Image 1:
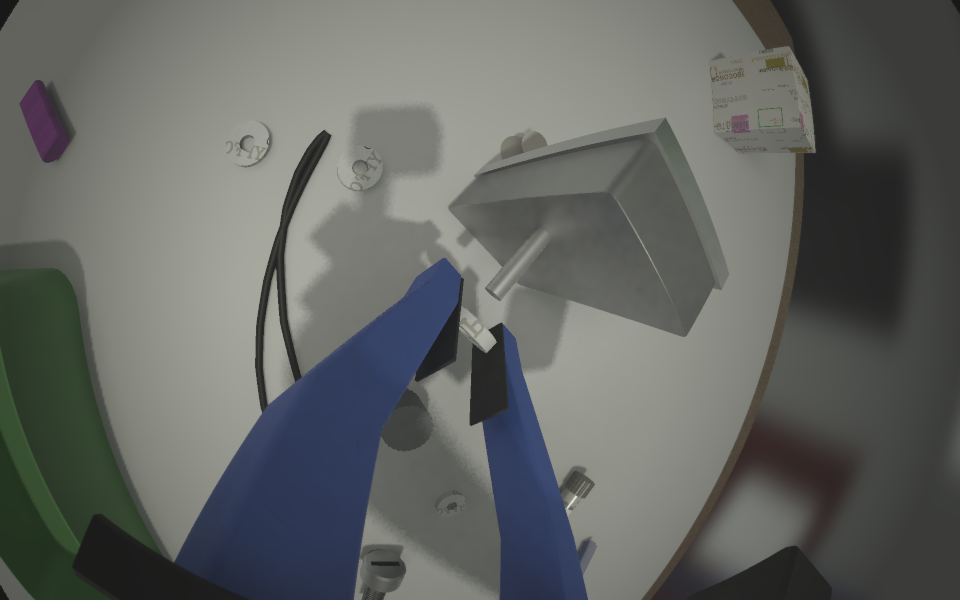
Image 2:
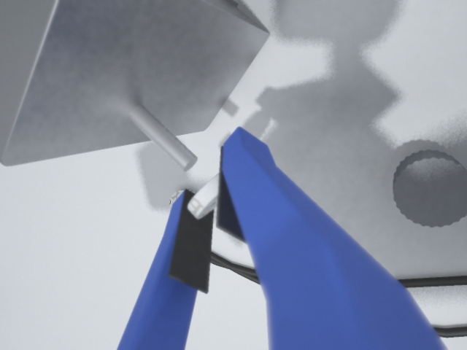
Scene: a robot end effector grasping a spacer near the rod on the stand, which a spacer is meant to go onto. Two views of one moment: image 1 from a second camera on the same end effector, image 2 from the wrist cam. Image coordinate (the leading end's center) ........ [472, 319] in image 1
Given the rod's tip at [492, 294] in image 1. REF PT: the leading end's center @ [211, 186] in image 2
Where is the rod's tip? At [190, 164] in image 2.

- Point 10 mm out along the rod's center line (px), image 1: [473, 317]
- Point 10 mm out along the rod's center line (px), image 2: [211, 184]
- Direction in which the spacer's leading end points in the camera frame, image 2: [-0.68, -0.72, 0.15]
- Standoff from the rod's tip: 10.8 mm
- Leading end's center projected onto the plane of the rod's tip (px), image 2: [189, 165]
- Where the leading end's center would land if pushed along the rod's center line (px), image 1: [493, 294]
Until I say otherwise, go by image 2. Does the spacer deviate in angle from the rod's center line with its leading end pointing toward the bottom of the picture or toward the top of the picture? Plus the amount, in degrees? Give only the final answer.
3.6° up
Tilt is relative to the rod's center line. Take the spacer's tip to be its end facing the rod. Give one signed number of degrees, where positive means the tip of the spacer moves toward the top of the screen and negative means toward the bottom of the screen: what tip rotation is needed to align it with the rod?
-3.6
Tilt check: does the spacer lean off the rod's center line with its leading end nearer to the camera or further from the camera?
Nearer
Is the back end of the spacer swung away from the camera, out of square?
Yes
